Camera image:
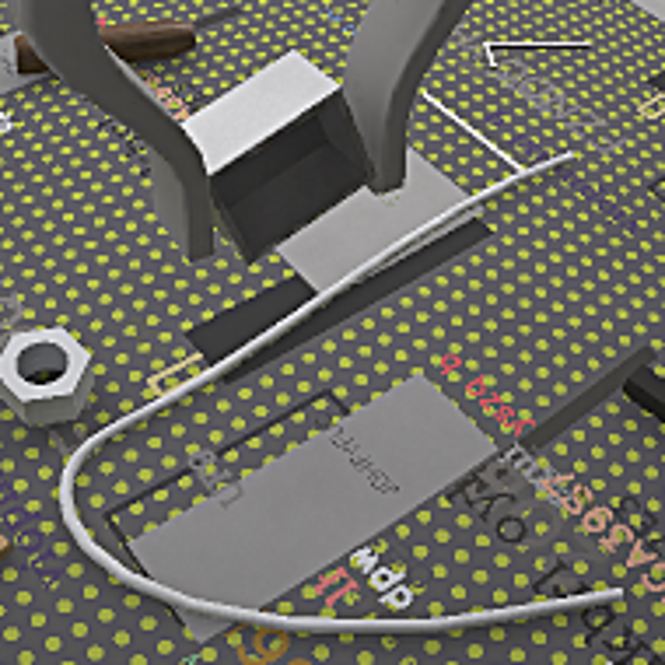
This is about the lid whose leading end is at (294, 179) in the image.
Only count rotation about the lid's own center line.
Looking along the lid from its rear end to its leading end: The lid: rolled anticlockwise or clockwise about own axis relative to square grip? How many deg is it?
clockwise, 19.4 degrees
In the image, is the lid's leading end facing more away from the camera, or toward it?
toward
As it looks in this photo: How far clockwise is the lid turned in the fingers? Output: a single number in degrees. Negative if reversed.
-19.4
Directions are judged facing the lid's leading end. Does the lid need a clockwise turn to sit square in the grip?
yes
